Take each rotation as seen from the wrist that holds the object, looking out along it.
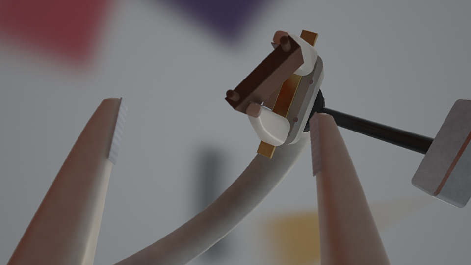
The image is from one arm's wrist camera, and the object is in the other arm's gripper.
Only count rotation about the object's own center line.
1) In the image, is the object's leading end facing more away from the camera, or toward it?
toward
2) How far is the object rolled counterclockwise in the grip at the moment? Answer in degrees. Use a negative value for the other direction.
27
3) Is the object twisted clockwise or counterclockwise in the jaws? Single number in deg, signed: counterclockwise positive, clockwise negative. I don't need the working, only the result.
27
